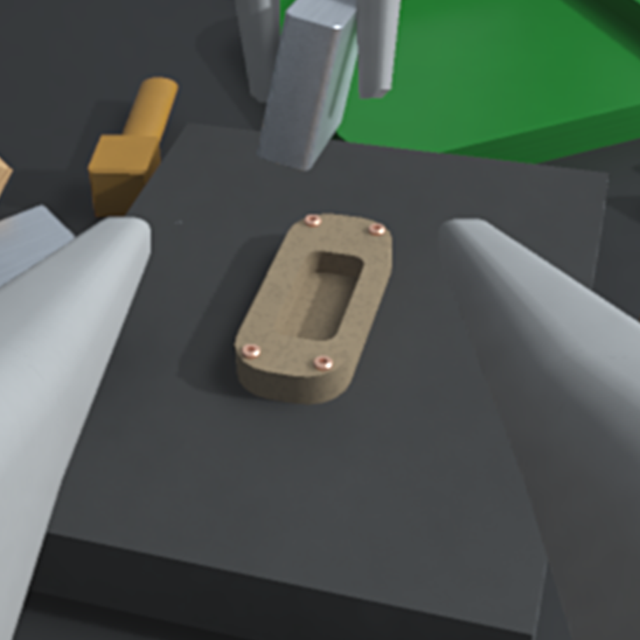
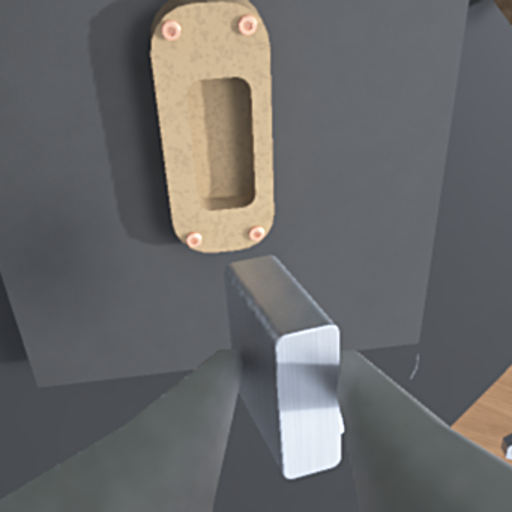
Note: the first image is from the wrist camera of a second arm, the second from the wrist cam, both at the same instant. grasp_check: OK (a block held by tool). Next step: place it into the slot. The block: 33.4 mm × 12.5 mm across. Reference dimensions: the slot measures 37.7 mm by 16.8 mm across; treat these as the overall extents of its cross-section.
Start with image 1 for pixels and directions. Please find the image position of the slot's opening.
(320, 293)
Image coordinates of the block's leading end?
(300, 137)
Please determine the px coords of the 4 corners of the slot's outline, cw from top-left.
(308, 248), (367, 257), (333, 343), (269, 333)
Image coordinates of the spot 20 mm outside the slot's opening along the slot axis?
(319, 232)
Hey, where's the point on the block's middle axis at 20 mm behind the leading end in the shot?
(318, 57)
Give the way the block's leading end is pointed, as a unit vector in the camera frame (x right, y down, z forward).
[-0.19, 0.86, 0.48]
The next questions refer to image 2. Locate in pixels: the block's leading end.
(255, 325)
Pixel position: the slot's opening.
(223, 147)
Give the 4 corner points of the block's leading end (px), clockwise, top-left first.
(222, 264), (277, 253), (285, 380), (235, 392)
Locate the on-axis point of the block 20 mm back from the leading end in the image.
(285, 370)
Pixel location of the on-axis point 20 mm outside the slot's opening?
(231, 182)
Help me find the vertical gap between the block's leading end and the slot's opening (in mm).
58.0 mm
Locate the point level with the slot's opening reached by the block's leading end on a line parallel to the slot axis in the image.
(229, 200)
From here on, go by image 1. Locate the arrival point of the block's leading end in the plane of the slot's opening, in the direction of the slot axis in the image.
(306, 332)
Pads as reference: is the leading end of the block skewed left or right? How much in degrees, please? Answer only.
Left, 20 degrees
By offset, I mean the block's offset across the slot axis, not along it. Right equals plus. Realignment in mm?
3.9 mm
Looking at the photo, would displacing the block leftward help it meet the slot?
No
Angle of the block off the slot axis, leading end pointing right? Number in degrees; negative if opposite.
-13
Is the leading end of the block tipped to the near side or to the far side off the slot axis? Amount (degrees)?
Near side, 6 degrees
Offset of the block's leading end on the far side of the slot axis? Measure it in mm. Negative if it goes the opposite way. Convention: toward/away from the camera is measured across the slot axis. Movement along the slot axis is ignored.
-15.7
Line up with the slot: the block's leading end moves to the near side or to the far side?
Far side
